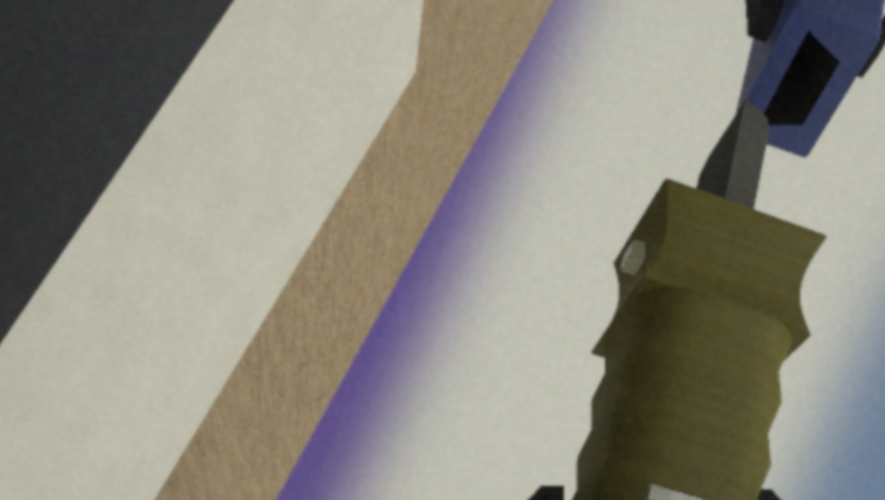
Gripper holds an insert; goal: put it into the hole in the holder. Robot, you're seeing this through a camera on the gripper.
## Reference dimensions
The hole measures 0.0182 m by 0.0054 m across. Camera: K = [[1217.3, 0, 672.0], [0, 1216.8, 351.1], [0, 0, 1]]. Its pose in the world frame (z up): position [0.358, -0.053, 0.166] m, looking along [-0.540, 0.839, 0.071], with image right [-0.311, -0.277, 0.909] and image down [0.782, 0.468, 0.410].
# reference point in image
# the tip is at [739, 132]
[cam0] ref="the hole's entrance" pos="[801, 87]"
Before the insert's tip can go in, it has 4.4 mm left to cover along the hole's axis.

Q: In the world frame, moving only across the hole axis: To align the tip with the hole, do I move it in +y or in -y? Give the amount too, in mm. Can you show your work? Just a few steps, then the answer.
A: Move right ≈ 6.4 mm, along [-0.12, -0.21, 0.97]
Move away from the camera ≈ -5.5 mm, along [-0.03, 0.98, 0.21]
y: 6.4 × -0.21 + -5.5 × 0.98 = -6.7 mm
Final answer: -y, 6.7 mm
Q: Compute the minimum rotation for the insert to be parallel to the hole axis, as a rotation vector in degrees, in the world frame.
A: [1, 2, -5]
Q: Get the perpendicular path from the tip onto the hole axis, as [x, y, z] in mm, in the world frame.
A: [-0.6, -6.7, 5.1]
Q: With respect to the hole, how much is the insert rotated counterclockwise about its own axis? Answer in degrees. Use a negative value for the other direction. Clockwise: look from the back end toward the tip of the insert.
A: -3
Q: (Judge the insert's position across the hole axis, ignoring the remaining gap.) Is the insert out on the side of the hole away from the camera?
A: Yes
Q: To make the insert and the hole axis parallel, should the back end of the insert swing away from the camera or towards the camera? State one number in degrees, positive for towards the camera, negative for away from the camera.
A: 5
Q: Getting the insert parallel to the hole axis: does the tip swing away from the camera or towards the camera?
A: away
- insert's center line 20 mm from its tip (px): [711, 265]
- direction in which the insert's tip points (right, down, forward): [0.19, -0.87, 0.45]
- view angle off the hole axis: 45 degrees
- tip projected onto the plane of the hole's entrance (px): [745, 107]
